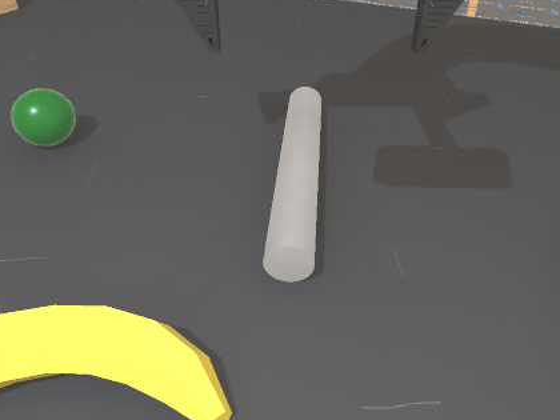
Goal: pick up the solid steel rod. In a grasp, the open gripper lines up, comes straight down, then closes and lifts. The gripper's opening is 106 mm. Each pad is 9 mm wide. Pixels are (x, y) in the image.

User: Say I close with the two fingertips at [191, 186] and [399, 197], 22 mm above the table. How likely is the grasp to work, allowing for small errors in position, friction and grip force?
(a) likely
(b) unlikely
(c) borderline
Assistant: b
